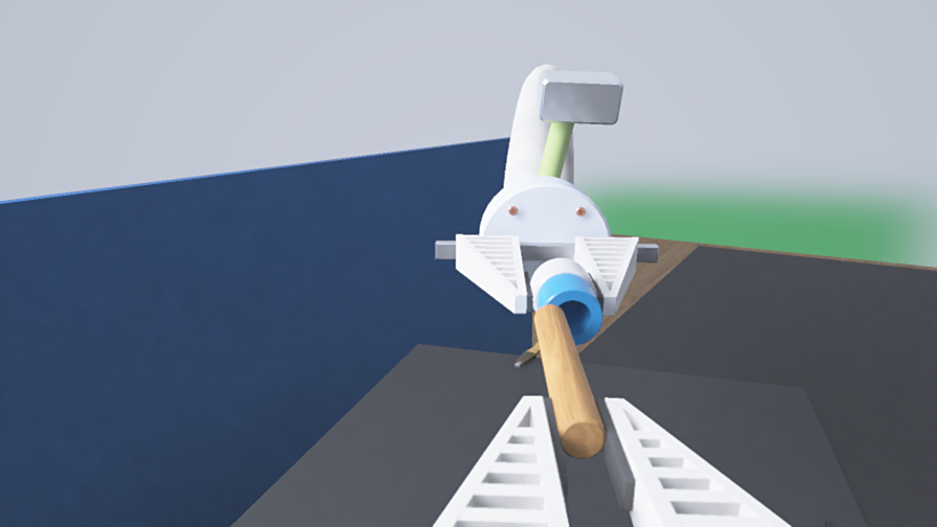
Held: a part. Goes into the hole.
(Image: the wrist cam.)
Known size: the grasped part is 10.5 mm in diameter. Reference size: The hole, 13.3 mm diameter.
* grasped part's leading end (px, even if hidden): (549, 318)
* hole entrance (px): (572, 318)
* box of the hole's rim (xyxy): [552, 300, 591, 336]
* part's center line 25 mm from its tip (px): (557, 347)
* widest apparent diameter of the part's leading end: 26 px
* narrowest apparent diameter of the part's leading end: 24 px
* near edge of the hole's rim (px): (566, 301)
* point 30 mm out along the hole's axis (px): (586, 355)
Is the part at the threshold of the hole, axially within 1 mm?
yes
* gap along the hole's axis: 0.2 mm
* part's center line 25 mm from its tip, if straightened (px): (557, 348)
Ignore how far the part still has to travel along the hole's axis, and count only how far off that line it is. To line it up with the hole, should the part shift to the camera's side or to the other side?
the other side
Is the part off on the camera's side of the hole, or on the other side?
the camera's side
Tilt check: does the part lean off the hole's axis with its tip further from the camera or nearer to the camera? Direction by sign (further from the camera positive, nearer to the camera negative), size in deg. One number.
0.3
